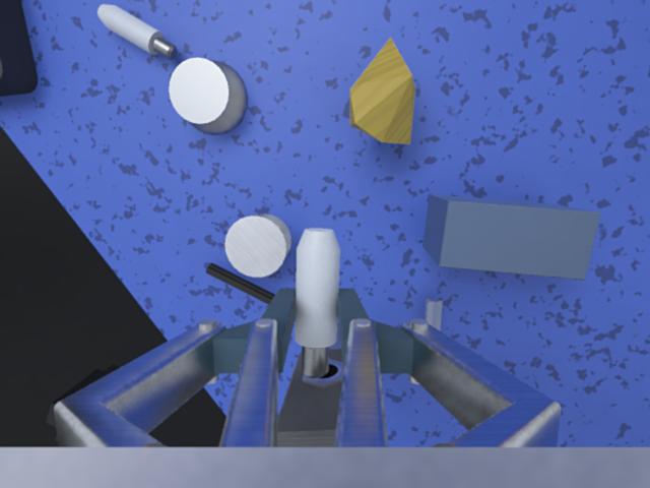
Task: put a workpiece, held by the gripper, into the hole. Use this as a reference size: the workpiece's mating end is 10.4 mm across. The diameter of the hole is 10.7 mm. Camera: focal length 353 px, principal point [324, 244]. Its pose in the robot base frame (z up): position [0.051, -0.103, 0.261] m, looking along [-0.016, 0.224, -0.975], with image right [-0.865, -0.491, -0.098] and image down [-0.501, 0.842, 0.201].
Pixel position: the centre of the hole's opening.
[325, 371]
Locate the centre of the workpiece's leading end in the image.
[314, 373]
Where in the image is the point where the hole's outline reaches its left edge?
[312, 373]
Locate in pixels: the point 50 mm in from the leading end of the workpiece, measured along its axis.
[318, 244]
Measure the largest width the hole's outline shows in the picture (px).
26 px
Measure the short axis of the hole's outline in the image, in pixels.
14 px
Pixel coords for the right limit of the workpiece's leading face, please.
[324, 373]
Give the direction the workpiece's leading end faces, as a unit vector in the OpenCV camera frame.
[-0.03, 0.99, 0.16]
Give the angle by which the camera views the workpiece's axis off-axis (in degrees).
61°
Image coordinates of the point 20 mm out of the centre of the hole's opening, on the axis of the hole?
[318, 325]
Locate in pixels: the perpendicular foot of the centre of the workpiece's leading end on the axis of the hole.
[324, 363]
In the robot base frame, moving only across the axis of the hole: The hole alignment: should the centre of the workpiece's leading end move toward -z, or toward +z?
-z
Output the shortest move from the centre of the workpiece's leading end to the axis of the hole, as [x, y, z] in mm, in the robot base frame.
[-2.3, -1.7, -7.1]
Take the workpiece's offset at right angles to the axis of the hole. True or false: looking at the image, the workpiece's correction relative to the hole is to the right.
True
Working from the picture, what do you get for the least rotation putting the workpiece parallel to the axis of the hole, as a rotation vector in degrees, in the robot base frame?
[-2, -2, 9]
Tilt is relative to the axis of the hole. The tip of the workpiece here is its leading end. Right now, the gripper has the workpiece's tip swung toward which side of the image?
Left
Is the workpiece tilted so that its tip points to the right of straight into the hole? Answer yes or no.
no
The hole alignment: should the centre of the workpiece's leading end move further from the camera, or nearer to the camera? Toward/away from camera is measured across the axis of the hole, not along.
Further
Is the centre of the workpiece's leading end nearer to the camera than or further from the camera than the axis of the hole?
Nearer
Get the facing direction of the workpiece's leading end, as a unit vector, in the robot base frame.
[-0.47, 0.88, 0.05]
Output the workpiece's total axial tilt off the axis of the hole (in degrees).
9°
